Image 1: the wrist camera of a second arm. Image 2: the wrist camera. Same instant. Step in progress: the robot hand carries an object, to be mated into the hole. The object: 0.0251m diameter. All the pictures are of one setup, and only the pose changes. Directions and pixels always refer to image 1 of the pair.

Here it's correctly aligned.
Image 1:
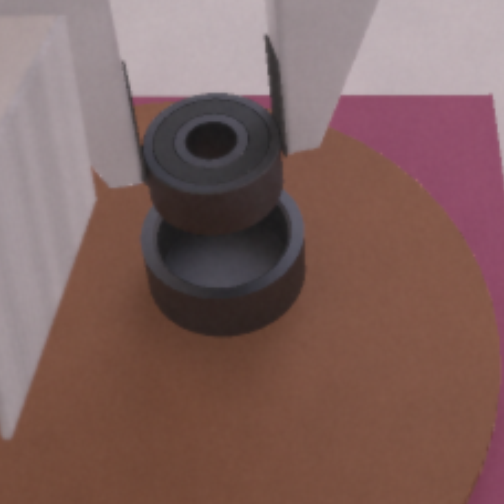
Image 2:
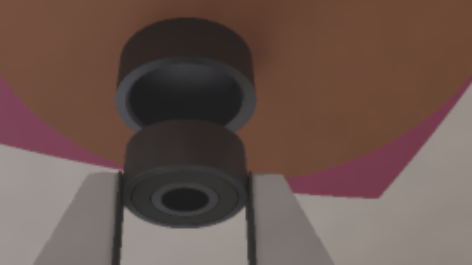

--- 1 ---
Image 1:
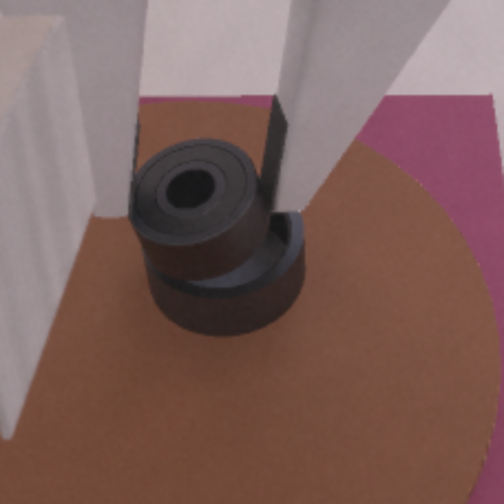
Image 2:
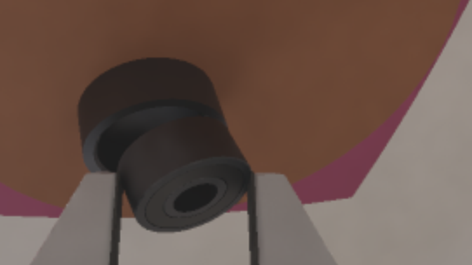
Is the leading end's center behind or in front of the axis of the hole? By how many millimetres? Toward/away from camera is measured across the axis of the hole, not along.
In front, 2 mm
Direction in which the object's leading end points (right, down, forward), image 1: [0.20, 0.68, 0.71]
